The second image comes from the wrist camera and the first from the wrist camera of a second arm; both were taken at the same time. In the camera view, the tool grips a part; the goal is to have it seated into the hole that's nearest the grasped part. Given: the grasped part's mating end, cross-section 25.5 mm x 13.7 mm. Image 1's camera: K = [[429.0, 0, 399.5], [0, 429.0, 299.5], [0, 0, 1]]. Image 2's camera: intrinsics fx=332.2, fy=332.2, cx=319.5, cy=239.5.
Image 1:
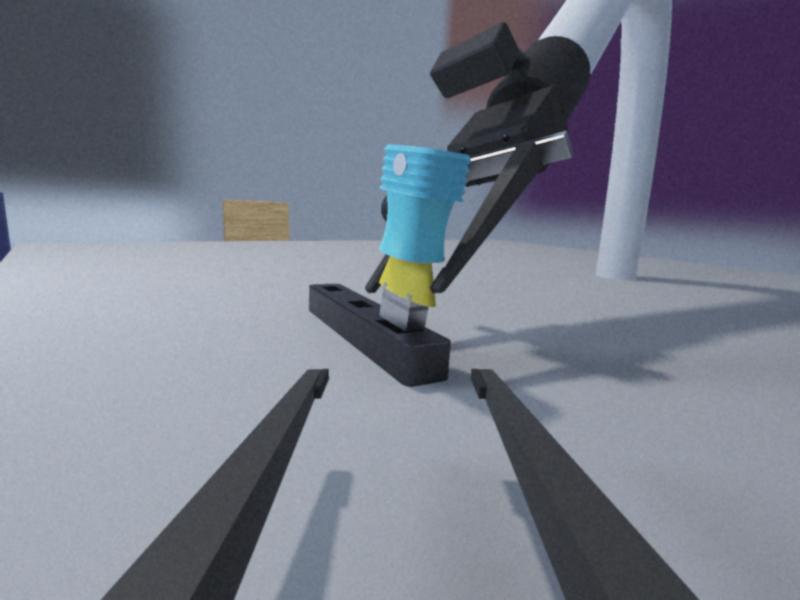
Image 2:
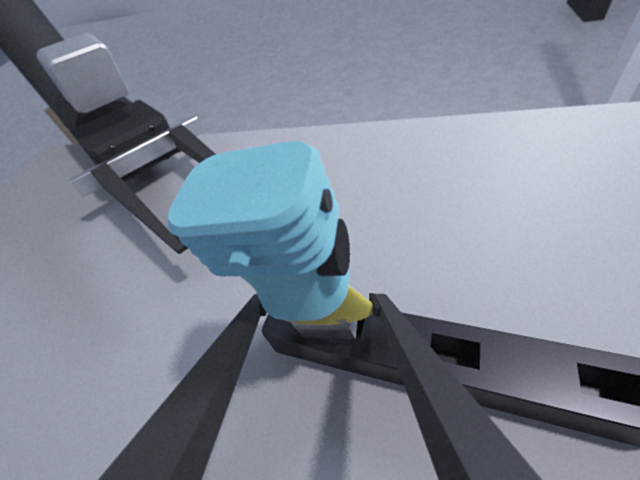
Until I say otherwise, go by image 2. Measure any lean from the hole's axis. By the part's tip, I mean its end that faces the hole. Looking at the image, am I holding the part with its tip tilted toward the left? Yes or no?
No
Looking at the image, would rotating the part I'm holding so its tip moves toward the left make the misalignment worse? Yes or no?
No
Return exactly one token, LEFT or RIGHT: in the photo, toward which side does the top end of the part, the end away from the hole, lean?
LEFT
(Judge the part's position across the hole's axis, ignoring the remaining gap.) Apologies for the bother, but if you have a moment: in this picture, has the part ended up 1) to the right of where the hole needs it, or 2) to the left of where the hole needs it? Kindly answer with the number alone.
2
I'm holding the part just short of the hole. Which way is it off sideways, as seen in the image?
Left.
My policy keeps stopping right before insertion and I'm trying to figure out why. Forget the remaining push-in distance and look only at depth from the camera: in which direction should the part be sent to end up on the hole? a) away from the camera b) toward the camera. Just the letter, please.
a
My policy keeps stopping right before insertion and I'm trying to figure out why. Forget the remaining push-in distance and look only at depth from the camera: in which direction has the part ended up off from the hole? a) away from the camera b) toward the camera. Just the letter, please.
b
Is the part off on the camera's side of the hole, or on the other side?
the camera's side
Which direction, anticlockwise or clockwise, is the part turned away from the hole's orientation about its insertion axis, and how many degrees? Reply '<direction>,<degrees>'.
anticlockwise,9
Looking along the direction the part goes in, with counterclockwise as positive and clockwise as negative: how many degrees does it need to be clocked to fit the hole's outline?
-9°
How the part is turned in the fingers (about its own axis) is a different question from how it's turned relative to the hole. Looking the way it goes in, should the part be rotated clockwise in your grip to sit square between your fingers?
No
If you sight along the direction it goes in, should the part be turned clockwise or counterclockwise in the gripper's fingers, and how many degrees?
Counterclockwise, 9 degrees
